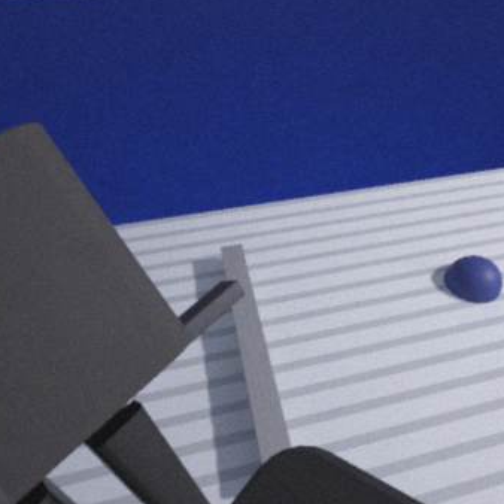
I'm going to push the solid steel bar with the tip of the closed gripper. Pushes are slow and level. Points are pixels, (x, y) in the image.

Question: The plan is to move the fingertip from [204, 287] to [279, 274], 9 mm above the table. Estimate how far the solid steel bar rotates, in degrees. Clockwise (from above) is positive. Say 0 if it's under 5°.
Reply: 27

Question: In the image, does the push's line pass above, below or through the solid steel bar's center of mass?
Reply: Above it

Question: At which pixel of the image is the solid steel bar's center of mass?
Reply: [251, 344]

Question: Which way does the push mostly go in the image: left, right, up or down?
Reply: right
